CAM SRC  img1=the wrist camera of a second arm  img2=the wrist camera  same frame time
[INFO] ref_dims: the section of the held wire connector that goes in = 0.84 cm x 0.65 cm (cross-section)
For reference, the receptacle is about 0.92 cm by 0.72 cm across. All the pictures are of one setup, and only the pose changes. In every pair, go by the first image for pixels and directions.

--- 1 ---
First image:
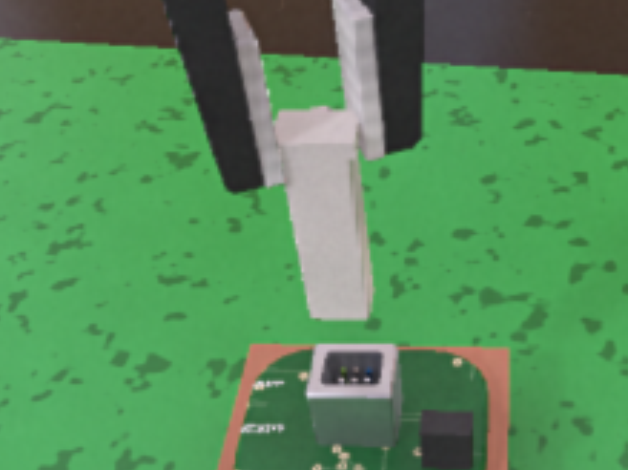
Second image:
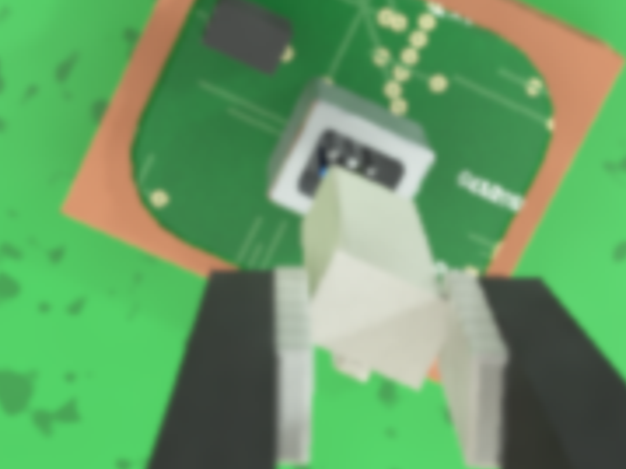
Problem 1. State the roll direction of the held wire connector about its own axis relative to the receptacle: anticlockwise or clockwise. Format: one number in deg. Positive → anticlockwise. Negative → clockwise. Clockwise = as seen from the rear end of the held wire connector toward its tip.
0

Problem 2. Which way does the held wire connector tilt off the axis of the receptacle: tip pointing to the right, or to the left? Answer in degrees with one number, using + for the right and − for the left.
0

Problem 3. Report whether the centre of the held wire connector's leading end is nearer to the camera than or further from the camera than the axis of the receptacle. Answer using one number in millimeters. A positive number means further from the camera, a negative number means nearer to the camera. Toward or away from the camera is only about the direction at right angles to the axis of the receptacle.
0
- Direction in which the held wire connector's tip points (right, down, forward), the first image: [0.07, 0.63, 0.77]

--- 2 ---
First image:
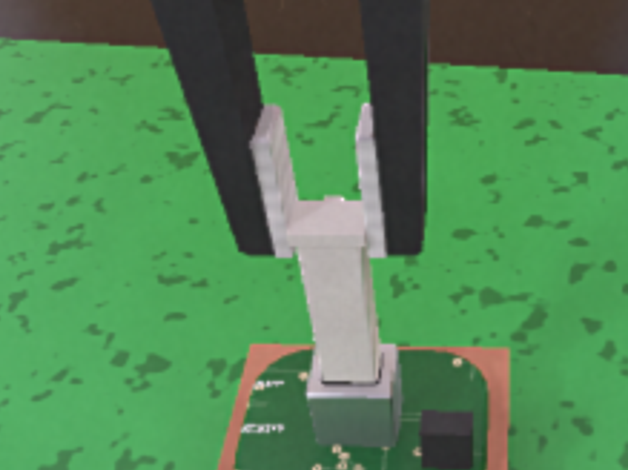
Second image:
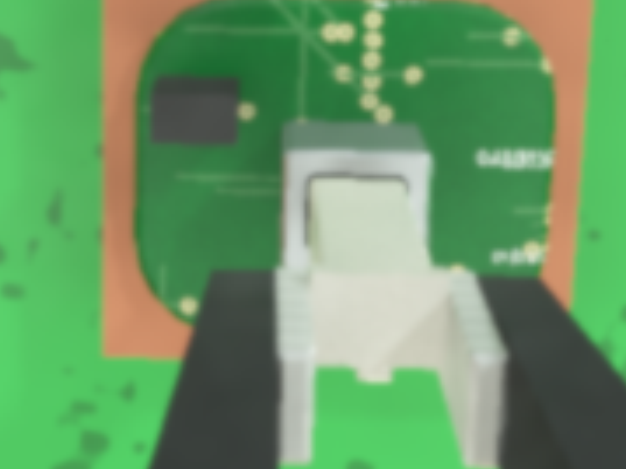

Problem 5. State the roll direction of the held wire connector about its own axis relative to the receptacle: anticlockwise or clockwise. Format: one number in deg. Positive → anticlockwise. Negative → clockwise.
0

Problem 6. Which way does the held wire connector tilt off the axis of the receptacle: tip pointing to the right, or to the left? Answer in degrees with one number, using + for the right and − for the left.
0

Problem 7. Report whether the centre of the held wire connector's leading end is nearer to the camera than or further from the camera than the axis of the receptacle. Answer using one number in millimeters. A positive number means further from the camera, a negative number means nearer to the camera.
0
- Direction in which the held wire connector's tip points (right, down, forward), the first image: [0.07, 0.63, 0.77]
